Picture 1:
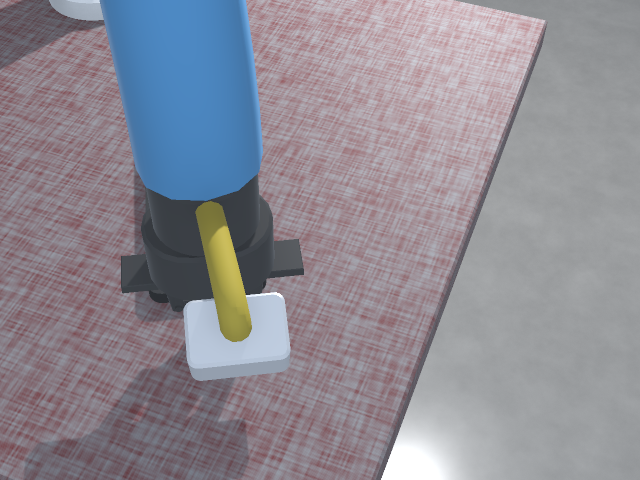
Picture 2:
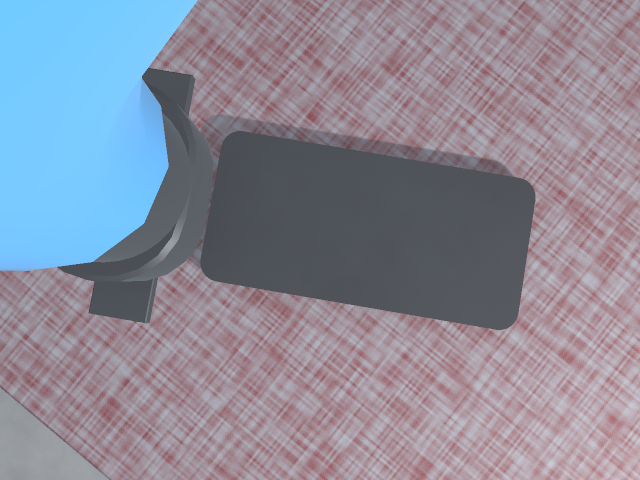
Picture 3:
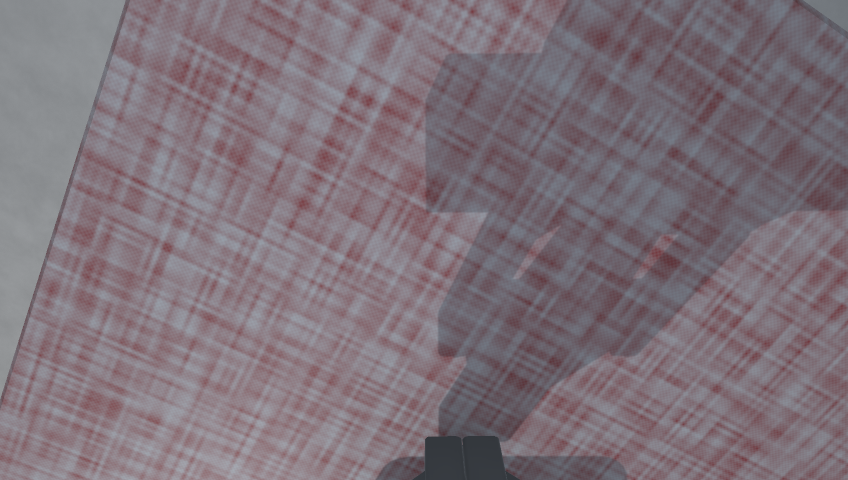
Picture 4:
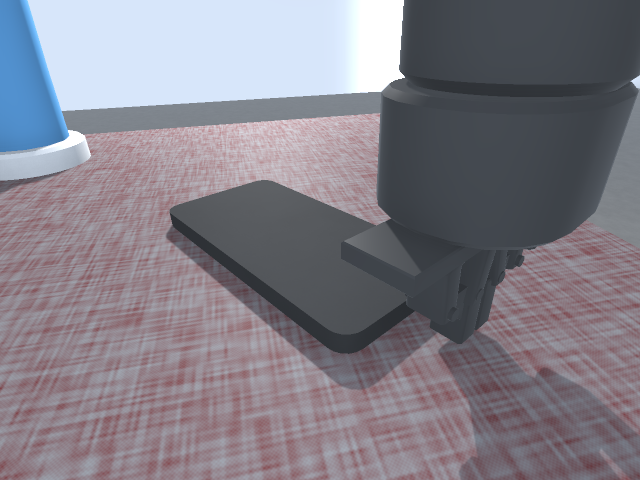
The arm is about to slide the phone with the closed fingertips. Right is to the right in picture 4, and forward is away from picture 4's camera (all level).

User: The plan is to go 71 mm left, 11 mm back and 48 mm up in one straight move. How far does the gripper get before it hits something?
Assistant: All the way
